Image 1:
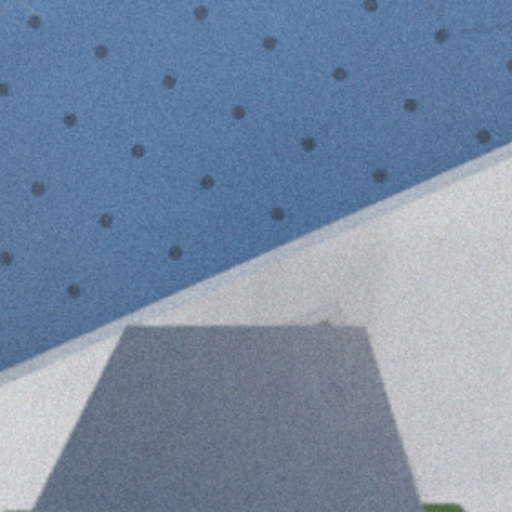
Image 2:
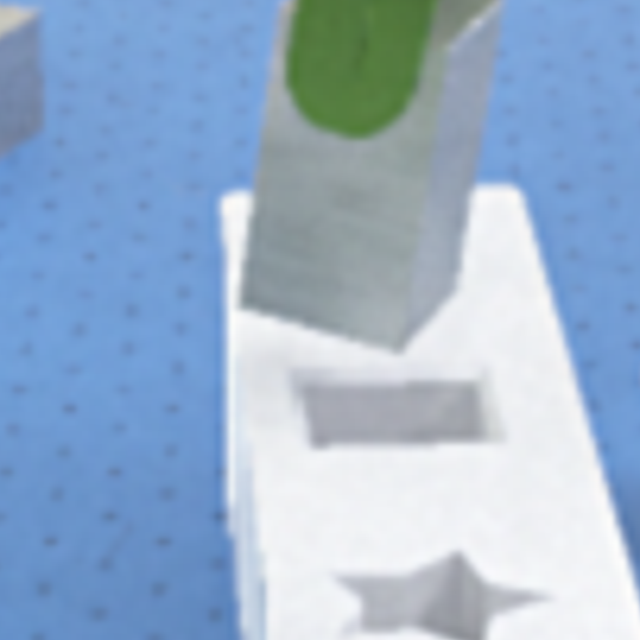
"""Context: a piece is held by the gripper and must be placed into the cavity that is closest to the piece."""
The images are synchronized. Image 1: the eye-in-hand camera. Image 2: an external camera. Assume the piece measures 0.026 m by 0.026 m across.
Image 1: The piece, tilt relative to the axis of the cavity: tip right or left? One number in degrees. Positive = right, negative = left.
0
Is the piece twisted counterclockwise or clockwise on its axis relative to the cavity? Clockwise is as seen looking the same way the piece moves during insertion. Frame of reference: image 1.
Clockwise
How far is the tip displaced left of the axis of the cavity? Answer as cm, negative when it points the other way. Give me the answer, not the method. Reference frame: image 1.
+0.32
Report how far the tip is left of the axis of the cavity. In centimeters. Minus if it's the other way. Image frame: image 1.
+0.32
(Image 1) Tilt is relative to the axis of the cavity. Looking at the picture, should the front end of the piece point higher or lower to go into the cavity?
lower
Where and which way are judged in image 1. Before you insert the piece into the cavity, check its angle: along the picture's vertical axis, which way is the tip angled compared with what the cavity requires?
Up
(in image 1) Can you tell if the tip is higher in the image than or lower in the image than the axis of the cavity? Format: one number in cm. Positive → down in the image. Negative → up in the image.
-0.64
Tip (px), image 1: (246, 442)
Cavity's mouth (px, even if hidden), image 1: (276, 466)
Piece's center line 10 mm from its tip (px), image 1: (244, 479)
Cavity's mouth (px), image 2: (395, 404)
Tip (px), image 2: (347, 301)
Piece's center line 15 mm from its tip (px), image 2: (361, 209)
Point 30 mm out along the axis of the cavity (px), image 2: (394, 218)
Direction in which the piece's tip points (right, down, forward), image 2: [-0.13, 0.90, 0.41]
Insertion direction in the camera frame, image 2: [0.01, 0.93, 0.36]
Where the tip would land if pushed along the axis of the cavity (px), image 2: (348, 407)
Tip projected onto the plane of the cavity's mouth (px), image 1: (249, 413)
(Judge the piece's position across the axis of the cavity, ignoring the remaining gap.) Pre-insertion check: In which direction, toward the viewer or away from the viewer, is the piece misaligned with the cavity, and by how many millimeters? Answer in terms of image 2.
Toward the viewer, 0.8 mm
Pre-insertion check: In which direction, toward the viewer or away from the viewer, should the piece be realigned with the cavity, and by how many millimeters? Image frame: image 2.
Away from the viewer, 0.8 mm
